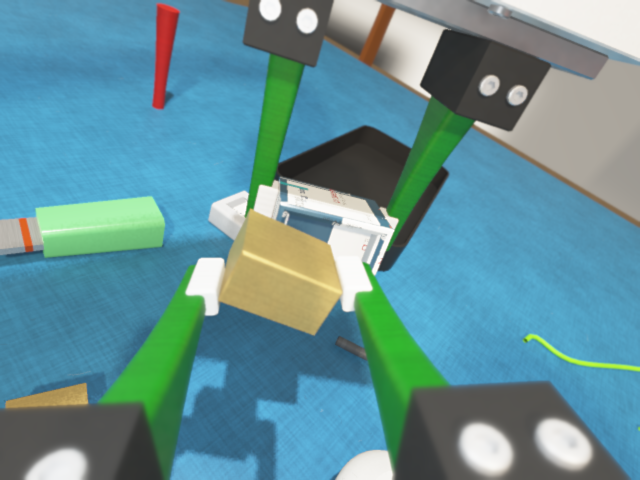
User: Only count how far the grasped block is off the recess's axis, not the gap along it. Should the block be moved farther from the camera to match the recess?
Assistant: Yes

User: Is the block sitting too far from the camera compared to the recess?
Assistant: No

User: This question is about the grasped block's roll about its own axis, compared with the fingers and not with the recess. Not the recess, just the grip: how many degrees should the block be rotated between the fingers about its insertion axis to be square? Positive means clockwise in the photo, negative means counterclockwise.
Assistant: -27°

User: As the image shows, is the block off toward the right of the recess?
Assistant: No

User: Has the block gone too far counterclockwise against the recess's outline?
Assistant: No

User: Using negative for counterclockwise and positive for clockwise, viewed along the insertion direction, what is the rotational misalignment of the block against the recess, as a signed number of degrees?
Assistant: +12°

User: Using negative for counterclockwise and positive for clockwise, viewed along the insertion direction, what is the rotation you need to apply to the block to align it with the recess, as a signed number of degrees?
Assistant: -12°
